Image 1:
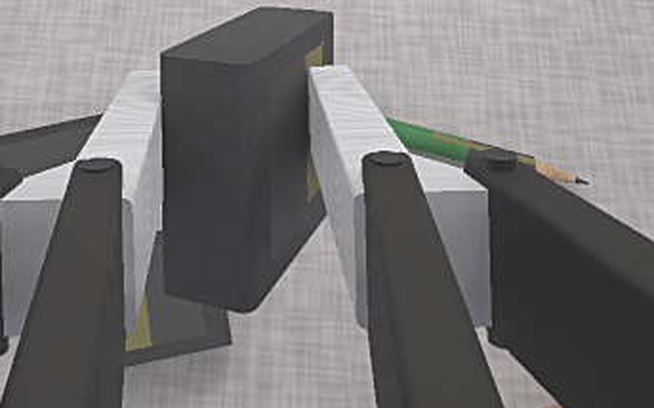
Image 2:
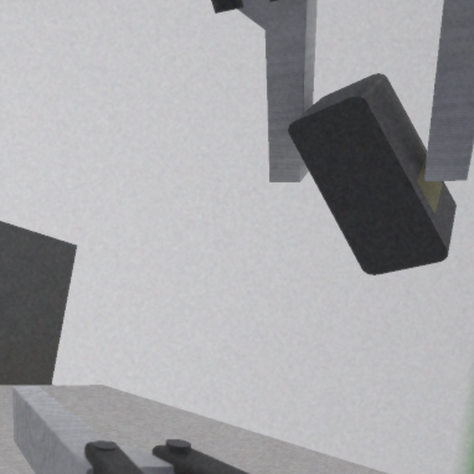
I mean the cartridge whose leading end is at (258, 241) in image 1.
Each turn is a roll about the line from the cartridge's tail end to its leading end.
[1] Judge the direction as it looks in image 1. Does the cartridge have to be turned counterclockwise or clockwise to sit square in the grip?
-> Counterclockwise
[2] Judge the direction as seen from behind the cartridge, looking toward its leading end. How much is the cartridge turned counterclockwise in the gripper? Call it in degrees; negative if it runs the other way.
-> -24
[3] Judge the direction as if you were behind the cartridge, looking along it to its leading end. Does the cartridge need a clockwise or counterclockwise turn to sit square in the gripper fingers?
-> Counterclockwise
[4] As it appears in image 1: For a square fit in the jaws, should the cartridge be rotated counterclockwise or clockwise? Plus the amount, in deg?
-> Counterclockwise, 24°
